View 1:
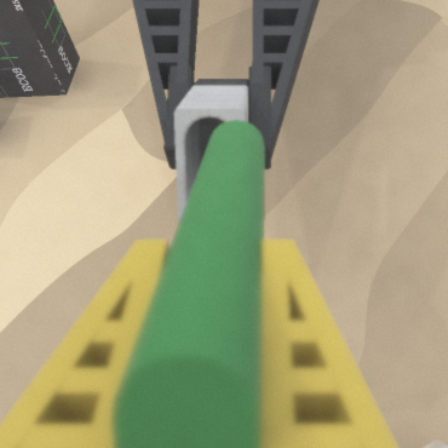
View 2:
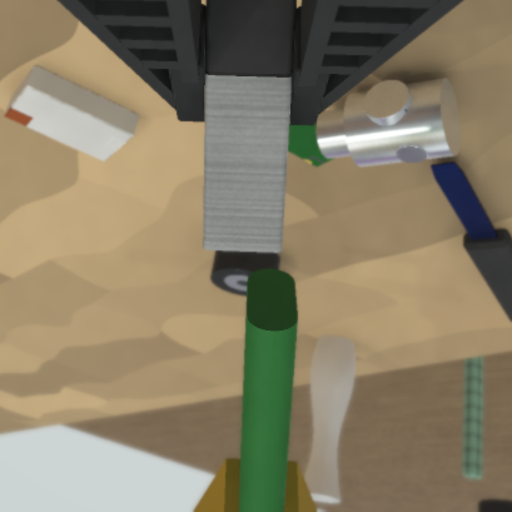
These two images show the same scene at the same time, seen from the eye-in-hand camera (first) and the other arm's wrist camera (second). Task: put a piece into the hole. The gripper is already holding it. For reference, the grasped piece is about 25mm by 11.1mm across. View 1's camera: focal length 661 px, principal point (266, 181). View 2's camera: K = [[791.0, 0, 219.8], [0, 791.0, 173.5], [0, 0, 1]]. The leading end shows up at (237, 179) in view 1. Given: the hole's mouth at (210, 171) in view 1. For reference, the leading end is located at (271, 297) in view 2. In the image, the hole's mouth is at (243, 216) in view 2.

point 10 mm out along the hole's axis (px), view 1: (206, 184)
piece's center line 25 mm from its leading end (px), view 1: (230, 221)
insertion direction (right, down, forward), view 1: [0.00, -0.28, 0.96]
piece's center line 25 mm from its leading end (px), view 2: (266, 386)
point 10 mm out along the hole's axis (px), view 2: (241, 256)
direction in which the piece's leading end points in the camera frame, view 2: [0.02, -0.91, -0.42]
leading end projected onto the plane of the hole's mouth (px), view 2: (275, 225)
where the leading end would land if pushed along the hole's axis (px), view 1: (240, 157)

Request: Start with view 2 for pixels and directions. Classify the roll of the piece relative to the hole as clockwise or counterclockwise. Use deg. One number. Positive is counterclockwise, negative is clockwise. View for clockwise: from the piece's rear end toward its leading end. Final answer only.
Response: 0.0

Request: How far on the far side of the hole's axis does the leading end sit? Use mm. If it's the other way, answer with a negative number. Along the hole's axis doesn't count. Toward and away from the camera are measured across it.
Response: -3.2

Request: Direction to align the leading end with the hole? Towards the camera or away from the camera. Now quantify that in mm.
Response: 3.2 mm away

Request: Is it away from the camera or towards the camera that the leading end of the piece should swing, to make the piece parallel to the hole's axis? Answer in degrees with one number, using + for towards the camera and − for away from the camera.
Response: 0.0
